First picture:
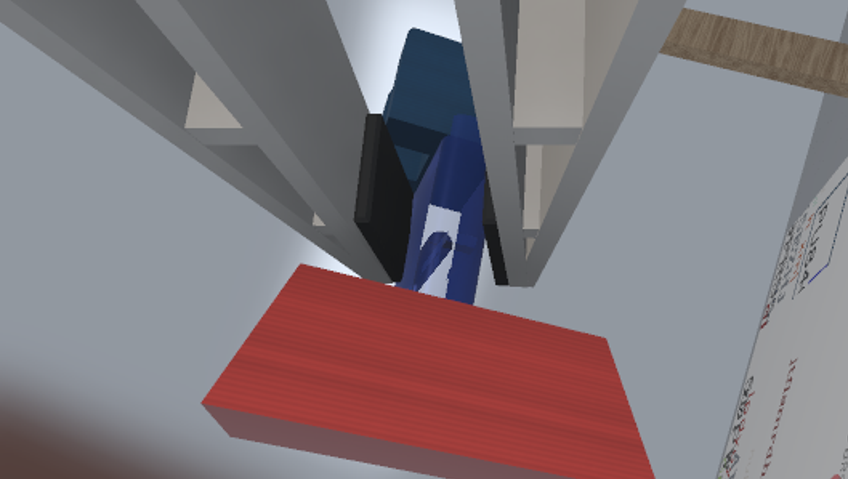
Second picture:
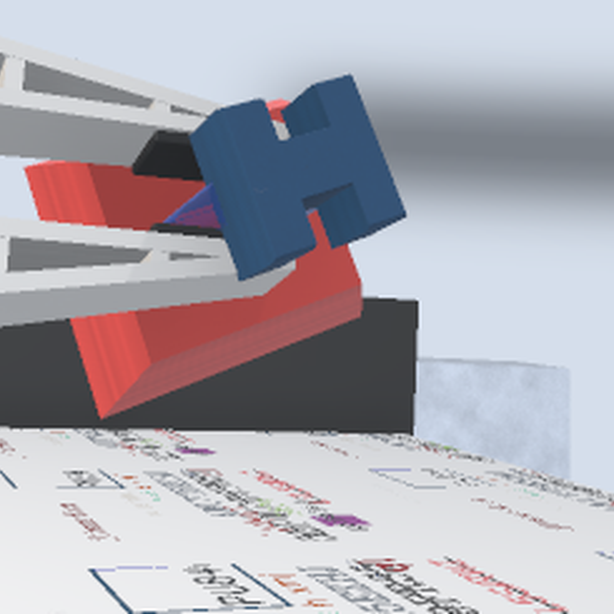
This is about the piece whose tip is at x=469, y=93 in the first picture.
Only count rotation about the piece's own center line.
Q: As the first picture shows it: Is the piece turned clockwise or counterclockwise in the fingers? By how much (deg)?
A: 22 deg clockwise

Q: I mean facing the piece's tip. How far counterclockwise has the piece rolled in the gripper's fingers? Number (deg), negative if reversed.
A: +22
